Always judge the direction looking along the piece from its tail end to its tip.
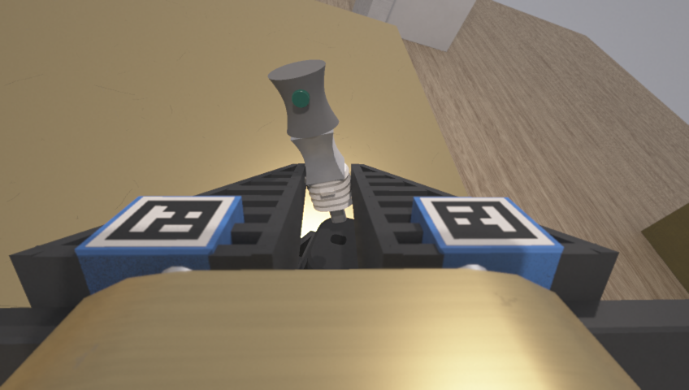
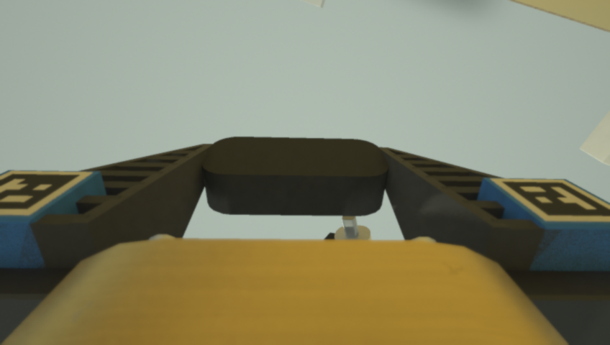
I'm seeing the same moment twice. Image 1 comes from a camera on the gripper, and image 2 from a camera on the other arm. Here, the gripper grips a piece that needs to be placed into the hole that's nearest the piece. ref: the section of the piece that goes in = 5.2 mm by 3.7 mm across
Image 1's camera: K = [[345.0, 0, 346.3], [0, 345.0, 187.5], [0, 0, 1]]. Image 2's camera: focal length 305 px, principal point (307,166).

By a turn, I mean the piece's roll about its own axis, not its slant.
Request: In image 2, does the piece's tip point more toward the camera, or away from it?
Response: toward
